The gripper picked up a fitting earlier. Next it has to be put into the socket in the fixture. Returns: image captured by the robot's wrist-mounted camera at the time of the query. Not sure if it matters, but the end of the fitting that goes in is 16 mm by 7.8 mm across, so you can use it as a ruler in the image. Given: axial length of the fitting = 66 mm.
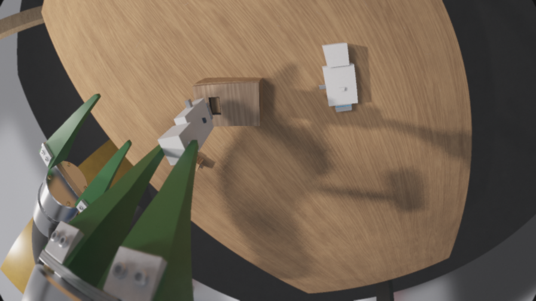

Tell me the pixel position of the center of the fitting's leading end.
(207, 110)

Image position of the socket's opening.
(214, 106)

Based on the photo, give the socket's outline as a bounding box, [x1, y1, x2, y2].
[208, 97, 220, 114]

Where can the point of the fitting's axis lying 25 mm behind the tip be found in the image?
(196, 122)

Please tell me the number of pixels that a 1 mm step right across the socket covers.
1.0

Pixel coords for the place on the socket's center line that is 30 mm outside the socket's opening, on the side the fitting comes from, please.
(206, 119)

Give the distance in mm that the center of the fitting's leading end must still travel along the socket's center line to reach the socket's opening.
16.3 mm

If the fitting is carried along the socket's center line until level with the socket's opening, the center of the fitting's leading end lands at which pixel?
(211, 104)

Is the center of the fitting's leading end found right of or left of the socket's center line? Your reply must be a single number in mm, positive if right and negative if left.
-3.0

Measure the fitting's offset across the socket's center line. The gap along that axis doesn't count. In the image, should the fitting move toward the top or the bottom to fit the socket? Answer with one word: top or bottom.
bottom

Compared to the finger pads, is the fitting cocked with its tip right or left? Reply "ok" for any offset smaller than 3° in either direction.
Right

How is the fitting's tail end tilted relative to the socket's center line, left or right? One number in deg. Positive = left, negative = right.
+4

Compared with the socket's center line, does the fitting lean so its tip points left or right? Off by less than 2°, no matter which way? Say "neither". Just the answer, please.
Right

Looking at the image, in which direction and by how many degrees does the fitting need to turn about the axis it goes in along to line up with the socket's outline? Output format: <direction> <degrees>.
clockwise 11

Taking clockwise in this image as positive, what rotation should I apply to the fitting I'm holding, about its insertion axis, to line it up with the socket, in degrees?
+11°

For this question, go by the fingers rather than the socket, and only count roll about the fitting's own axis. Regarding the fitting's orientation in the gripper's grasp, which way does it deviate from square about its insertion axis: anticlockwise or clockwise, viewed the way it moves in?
Anticlockwise

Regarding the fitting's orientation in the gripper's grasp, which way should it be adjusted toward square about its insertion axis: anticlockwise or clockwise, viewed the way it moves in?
Clockwise

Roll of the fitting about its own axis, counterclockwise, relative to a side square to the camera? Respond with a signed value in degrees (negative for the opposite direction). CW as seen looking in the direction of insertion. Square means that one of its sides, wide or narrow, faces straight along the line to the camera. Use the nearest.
-33
